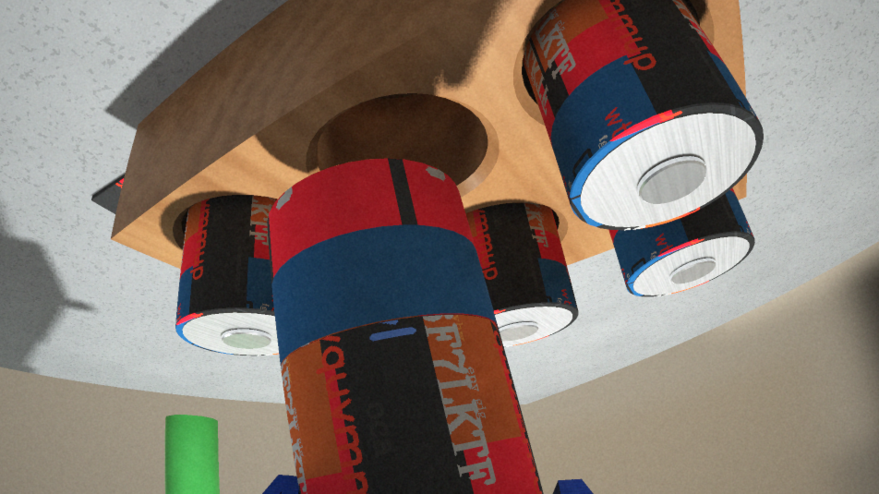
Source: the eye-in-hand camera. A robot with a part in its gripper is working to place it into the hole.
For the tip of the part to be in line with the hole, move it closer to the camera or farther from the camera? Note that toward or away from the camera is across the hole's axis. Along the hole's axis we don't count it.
farther
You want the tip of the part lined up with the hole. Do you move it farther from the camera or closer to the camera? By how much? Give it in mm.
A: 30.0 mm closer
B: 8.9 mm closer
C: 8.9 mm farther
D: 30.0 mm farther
C
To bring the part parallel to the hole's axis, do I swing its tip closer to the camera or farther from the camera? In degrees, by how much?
1° farther
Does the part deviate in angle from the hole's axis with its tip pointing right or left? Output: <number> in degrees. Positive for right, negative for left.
-5
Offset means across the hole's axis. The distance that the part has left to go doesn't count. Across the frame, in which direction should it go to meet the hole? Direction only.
right
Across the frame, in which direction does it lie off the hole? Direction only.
left
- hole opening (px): [403, 162]
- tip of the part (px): [364, 217]
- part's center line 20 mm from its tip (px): [385, 328]
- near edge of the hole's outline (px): [401, 101]
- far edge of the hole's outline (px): [405, 208]
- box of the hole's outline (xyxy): [316, 101, 489, 209]
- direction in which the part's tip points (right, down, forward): [-0.22, -0.86, 0.47]
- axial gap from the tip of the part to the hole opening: 17.6 mm
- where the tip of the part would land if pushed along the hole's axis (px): [360, 137]
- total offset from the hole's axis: 12.0 mm
